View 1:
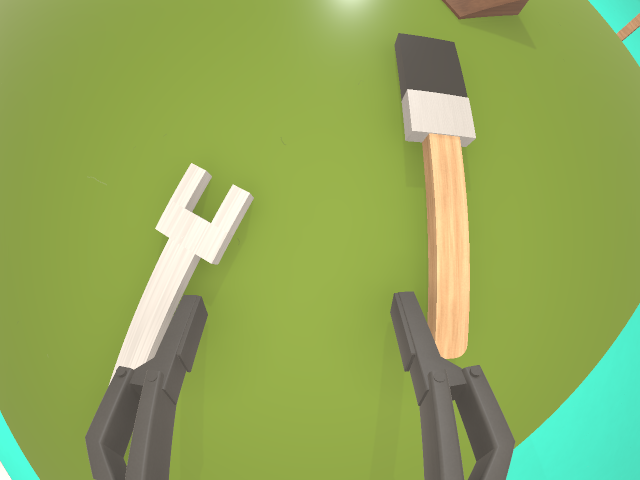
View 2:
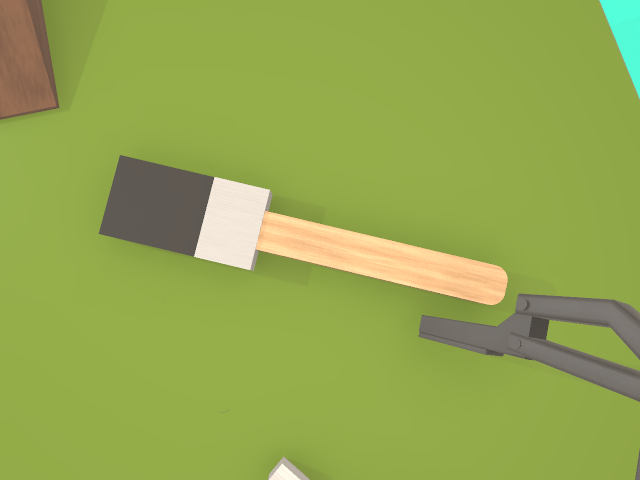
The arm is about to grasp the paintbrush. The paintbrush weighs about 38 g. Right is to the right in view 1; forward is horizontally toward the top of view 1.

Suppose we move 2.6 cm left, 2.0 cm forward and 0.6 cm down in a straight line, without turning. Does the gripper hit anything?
Yes.
